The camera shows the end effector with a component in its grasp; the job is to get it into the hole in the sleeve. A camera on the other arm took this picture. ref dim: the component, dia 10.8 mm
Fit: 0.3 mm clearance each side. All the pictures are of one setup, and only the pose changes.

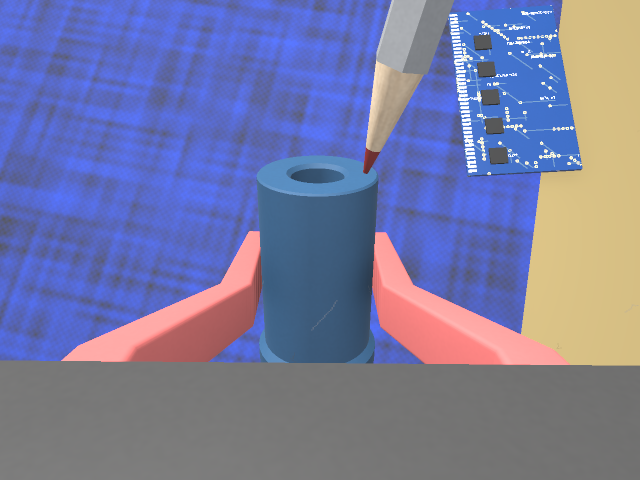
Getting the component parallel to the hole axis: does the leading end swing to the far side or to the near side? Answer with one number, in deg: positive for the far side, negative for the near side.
-11
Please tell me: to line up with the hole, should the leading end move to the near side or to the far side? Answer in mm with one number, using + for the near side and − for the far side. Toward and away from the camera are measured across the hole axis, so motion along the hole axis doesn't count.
0
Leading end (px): [365, 172]
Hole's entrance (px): [317, 172]
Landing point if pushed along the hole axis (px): [365, 173]

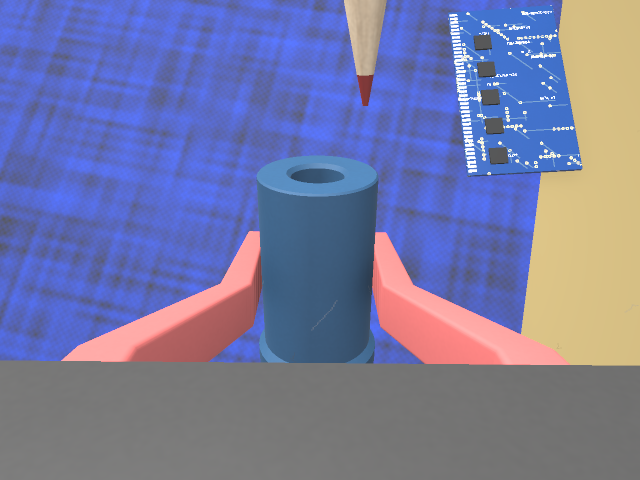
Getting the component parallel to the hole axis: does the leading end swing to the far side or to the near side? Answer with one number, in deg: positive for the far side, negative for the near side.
0
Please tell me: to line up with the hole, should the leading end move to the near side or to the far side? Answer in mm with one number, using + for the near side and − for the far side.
-2
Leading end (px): [365, 105]
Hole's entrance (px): [317, 172]
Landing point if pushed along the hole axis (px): [362, 176]

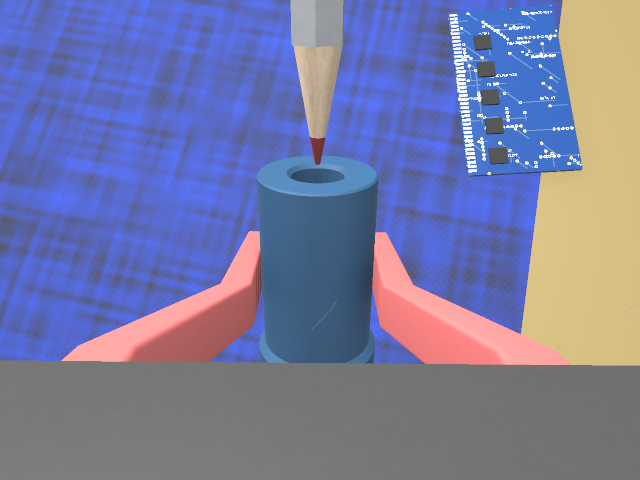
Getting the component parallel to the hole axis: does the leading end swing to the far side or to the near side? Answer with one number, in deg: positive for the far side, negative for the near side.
0
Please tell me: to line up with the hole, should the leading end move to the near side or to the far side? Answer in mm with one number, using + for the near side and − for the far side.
0
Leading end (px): [317, 163]
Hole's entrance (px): [317, 172]
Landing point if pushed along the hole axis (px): [317, 172]

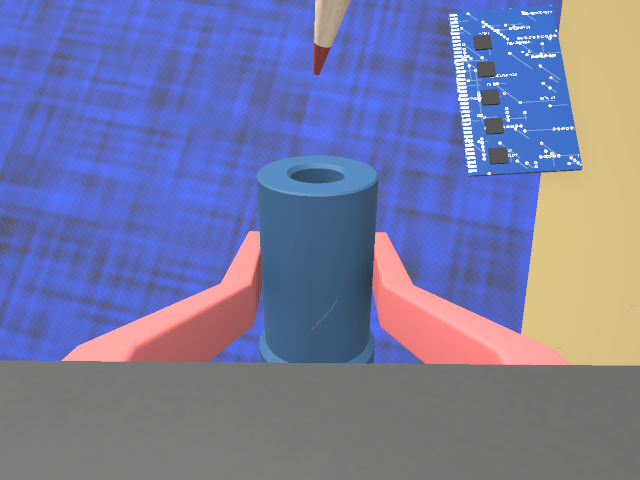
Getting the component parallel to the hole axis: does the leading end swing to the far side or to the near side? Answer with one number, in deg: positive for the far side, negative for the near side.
-16
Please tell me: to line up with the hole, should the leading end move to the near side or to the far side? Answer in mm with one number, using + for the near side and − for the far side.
-2
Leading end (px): [316, 73]
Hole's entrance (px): [317, 172]
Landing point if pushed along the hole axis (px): [316, 176]

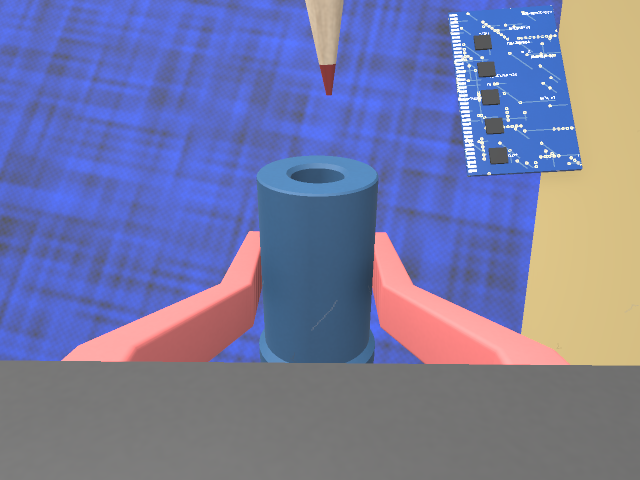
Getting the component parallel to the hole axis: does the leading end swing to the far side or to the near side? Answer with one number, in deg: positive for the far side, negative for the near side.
2
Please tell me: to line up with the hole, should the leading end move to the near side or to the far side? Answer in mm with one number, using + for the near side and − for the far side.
1
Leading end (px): [329, 95]
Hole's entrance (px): [317, 172]
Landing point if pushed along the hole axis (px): [328, 171]

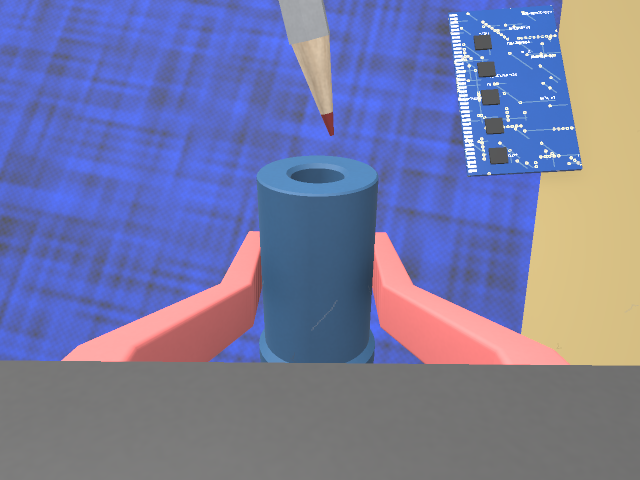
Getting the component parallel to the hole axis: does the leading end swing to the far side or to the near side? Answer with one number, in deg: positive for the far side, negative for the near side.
1
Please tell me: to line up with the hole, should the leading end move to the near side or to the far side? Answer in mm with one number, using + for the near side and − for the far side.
25
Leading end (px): [331, 135]
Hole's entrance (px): [317, 172]
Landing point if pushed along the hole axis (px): [331, 140]

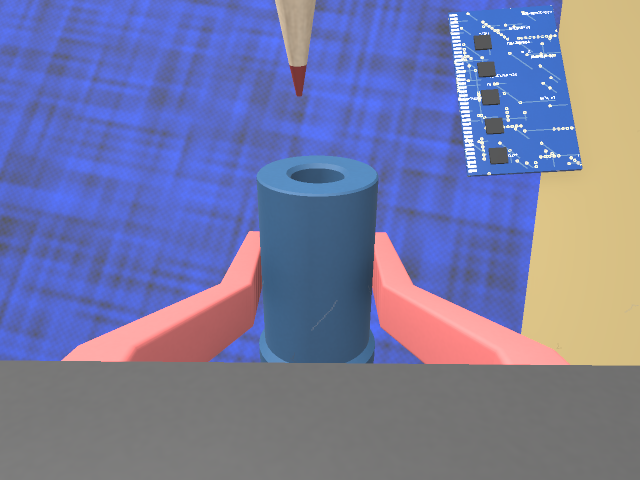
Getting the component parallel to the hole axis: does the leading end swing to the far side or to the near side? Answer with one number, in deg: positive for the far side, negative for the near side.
-9
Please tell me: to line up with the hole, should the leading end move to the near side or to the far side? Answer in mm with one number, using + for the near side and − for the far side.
-5
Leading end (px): [299, 95]
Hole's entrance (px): [317, 172]
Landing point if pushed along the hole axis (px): [300, 180]

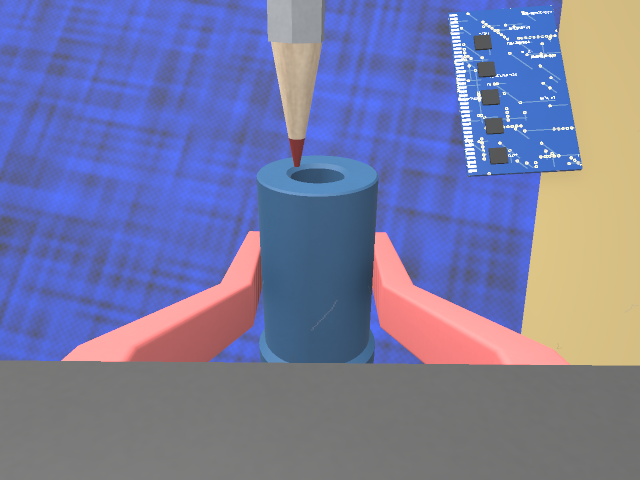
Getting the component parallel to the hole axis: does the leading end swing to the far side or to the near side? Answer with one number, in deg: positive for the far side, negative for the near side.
0
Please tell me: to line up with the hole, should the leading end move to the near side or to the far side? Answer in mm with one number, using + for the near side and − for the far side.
-4
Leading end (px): [296, 166]
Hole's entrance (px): [317, 172]
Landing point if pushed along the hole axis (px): [297, 179]
